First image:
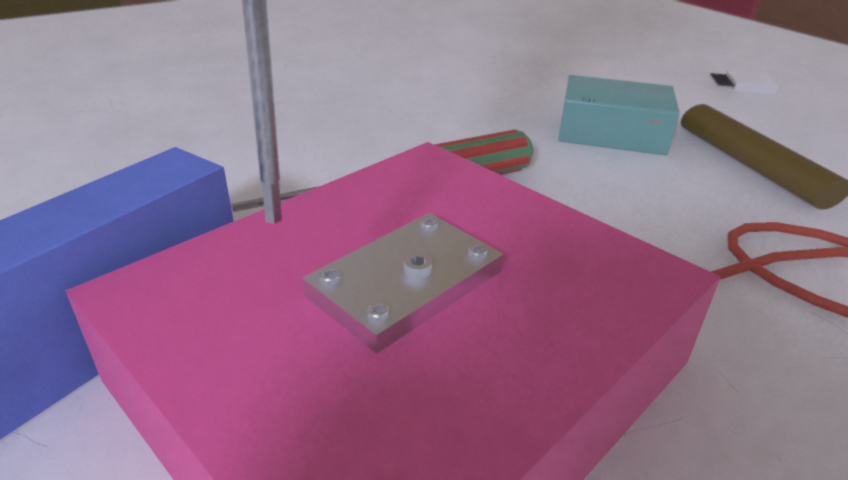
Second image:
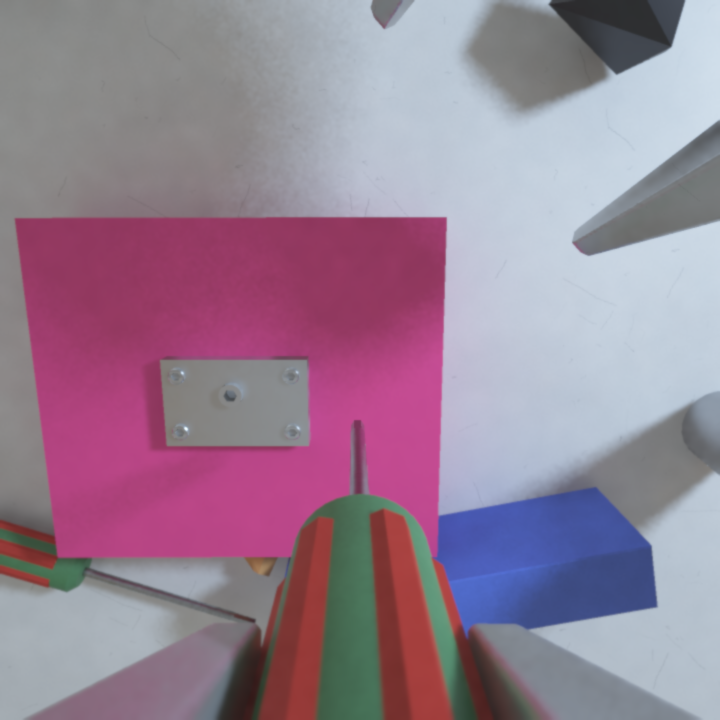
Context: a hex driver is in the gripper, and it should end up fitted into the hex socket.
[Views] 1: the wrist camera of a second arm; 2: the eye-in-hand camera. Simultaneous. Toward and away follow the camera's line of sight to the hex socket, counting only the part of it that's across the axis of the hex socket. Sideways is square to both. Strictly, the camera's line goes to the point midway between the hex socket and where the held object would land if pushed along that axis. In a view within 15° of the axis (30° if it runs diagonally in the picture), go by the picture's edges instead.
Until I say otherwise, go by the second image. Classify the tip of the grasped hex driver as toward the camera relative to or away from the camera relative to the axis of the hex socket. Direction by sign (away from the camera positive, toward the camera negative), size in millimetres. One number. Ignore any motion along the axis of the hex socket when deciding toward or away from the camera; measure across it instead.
-18.2
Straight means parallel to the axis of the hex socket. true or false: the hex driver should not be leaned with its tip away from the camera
true
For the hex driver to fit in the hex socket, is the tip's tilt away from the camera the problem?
Yes
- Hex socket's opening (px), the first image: (418,260)
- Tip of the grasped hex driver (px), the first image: (273,219)
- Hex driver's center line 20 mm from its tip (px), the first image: (266,134)
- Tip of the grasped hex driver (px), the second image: (357,425)
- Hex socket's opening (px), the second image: (230,396)
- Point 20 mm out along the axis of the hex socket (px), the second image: (215,413)
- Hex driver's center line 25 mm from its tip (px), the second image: (358,449)
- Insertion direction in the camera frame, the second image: [0.00, -0.21, 0.98]
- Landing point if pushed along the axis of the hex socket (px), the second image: (358,393)
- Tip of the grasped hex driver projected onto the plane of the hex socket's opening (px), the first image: (289,336)
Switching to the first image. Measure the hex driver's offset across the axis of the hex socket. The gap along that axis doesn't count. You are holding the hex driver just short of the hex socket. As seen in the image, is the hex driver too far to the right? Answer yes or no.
No
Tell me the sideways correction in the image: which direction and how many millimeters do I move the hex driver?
Right, 33.9 mm
